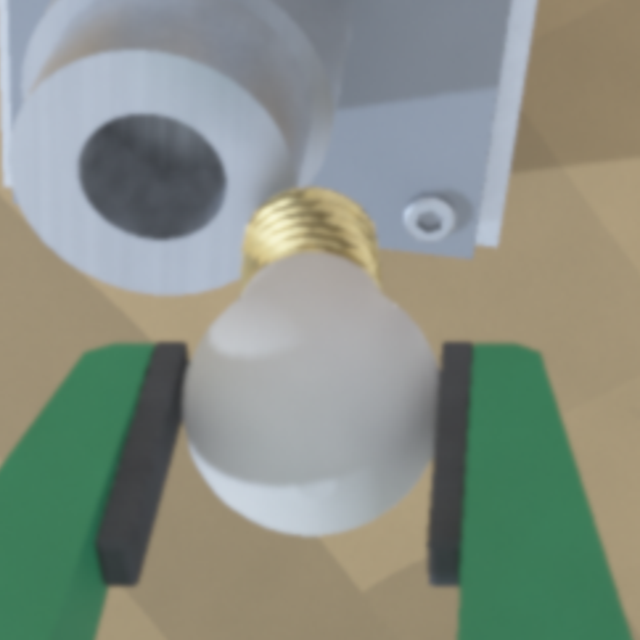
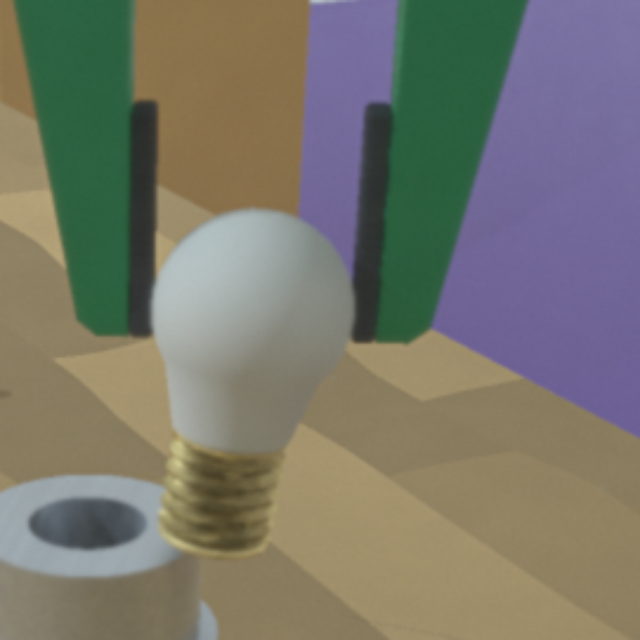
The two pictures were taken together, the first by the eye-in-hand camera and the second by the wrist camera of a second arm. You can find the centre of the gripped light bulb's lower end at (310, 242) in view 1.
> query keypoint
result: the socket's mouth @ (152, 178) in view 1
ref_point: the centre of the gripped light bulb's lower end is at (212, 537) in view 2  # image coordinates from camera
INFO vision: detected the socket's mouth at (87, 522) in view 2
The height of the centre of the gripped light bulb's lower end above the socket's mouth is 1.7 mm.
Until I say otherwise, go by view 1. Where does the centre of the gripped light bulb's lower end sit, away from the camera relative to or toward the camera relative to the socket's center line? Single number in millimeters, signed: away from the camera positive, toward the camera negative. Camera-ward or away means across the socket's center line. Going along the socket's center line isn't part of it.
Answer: 1.1

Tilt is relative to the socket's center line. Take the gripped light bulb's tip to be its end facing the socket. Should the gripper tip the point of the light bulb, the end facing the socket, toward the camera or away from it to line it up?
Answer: Toward the camera

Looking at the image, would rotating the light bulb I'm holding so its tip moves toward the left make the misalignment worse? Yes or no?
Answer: Yes

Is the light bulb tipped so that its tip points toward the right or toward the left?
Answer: Its tip points toward the left.
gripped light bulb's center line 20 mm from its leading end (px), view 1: (313, 370)
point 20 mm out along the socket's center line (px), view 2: (87, 349)
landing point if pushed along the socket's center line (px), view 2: (211, 551)
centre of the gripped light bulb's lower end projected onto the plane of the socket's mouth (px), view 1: (312, 232)
